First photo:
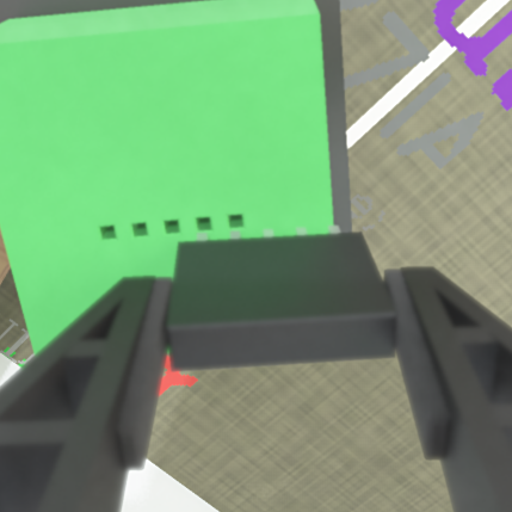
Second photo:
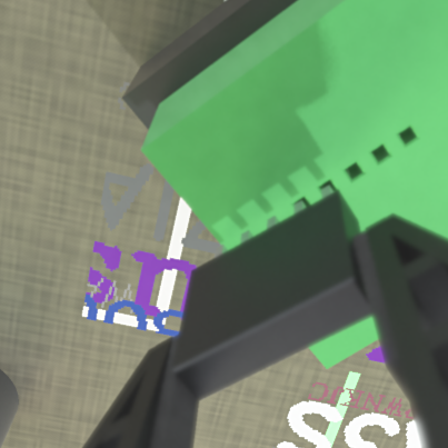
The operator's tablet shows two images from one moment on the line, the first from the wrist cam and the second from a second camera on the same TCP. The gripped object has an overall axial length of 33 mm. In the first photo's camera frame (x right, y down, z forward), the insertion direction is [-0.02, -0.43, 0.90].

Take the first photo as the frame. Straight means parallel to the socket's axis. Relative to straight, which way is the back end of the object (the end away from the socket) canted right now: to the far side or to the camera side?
Camera side
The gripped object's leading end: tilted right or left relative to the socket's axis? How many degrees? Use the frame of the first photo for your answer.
Left, 3°
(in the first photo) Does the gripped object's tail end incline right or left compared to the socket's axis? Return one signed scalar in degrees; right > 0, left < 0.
3
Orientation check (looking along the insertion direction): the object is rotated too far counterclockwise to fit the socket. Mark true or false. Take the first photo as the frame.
False
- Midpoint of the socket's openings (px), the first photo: (171, 227)
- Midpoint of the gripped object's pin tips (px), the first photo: (268, 233)
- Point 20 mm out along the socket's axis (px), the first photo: (154, 287)
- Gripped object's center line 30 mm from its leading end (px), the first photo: (281, 330)
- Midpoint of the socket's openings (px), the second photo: (354, 171)
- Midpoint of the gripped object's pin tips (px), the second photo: (273, 221)
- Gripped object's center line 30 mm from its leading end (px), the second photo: (272, 329)
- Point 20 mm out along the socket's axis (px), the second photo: (373, 223)
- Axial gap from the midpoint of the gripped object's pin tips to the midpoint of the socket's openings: 2.3 mm
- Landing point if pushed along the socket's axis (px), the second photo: (273, 215)
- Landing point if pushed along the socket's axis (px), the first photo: (268, 227)
